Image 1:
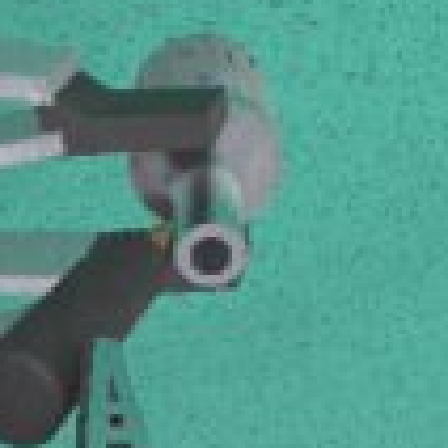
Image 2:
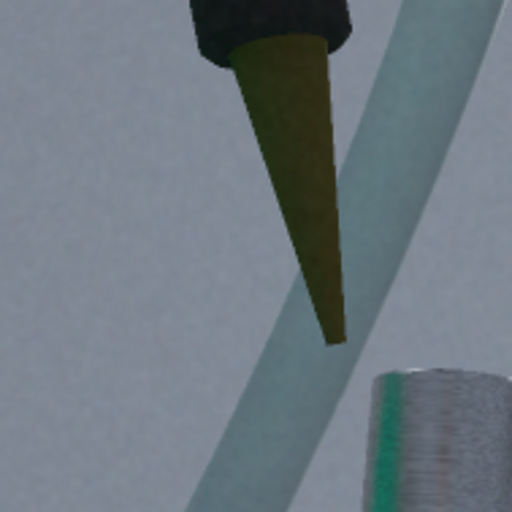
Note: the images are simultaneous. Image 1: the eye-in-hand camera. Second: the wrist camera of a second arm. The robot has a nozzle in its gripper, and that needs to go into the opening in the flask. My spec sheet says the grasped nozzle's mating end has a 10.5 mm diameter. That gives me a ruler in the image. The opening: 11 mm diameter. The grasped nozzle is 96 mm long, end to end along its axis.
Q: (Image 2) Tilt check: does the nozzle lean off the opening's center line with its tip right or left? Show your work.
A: Tip at x=336, y=344
30 mm back along its center line: x=282, y=68
If it were straight, that would be at x=361, y=82
The difference has a component of 75.7 px left
At about 9.27 px/mm, that's 75.7 / 9.27 = 8.2 mm
Its tail end leans asin(8.2 / 30) = 16° that way, so its tip points right
Answer: Right

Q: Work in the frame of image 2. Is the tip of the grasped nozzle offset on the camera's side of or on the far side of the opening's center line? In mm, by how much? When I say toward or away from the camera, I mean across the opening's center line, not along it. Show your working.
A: Image 2: tip at x=336, y=344, opening at x=451, y=382
Image 1: tip at x=169, y=223, opening at x=211, y=256
Let g be the gap along the axis, d the offset away from image 2's camera, and s the offset to the right in image 2
s ≈ -12.8 mm
In image 2 it looks 3.3 mm out along the axis: 0.99 g - 0.16 d - 0.01 s = 3.3
In image 1 it looks -9.4 mm across the axis (right is positive): 0.98 d + 0.21 s = -9.4
Solving: g = 2.1 mm, d = -6.8 mm
Answer: Camera's side, 6.8 mm

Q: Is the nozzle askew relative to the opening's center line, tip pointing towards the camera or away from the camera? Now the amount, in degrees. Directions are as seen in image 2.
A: Away, 10°

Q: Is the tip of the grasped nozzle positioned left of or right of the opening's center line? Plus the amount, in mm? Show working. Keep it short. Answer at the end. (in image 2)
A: Tip at x=336, y=344, opening at x=451, y=382
Gap along the axis ≈ 2.1 mm
Pushed straight in, it lands at x=334, y=363
Its miss has a component of 117.6 px left
Scale that way ≈ 9.21 px/mm
Offset = 117.6 / 9.21 = 12.8 mm
Answer: Left, 12.8 mm
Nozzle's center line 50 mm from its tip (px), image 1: x=105, y=295
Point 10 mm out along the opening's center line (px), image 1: x=212, y=278
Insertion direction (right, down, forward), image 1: [-0.01, -0.64, 0.77]
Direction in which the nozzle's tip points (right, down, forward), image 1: [0.23, -0.45, 0.86]
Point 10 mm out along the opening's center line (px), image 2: x=457, y=296
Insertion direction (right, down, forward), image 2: [-0.05, 0.97, -0.23]
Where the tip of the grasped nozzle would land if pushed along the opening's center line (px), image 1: x=169, y=219

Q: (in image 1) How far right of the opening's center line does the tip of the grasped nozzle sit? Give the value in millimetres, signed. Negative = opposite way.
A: -9.8

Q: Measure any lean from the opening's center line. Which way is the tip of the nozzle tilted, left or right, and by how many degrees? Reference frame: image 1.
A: Right, 13 degrees

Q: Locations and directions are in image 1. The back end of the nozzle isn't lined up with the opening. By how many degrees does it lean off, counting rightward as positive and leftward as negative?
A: -13°
